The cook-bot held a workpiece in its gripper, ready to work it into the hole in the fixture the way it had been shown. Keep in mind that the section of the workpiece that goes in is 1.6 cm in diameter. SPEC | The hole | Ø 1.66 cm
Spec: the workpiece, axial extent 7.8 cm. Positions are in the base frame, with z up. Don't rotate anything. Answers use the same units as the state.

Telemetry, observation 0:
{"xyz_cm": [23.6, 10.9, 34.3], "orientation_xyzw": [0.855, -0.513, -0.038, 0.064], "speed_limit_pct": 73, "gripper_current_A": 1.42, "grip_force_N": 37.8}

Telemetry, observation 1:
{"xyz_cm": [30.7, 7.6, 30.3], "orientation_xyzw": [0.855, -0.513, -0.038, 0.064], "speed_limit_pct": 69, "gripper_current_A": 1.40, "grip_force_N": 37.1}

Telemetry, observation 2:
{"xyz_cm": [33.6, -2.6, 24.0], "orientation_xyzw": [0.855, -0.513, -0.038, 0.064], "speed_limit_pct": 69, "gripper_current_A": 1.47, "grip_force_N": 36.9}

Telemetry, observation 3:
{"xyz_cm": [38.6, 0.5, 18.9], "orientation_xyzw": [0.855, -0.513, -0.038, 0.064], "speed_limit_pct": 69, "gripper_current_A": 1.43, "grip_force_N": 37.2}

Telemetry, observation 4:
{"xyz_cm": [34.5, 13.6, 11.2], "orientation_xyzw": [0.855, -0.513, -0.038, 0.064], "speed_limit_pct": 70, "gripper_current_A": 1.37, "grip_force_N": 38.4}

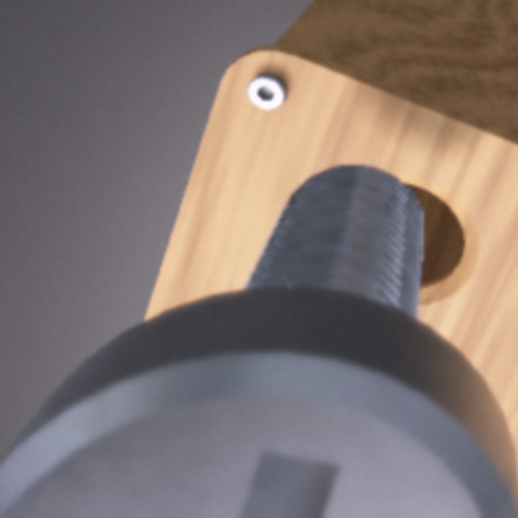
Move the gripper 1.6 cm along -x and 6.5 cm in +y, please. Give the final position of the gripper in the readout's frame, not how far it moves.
[32.9, 20.1, 11.2]

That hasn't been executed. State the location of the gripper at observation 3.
[38.6, 0.5, 18.9]

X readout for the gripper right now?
34.5

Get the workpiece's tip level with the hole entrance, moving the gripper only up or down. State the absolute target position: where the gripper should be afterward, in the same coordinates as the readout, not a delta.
[34.5, 13.6, 10.1]
